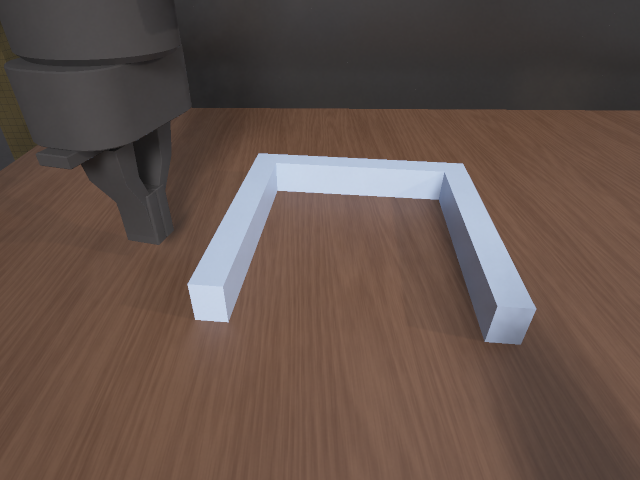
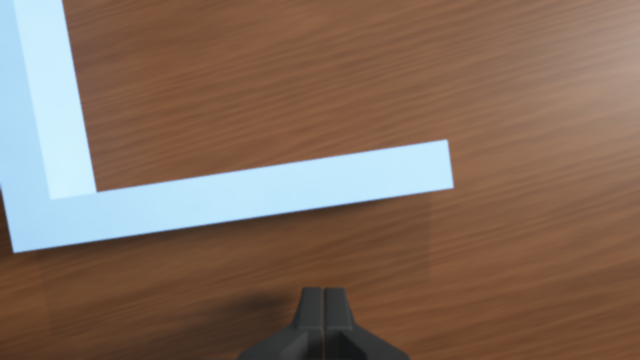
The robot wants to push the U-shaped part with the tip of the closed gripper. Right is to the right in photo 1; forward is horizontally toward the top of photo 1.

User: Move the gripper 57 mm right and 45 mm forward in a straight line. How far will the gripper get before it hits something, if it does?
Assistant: About 45 mm
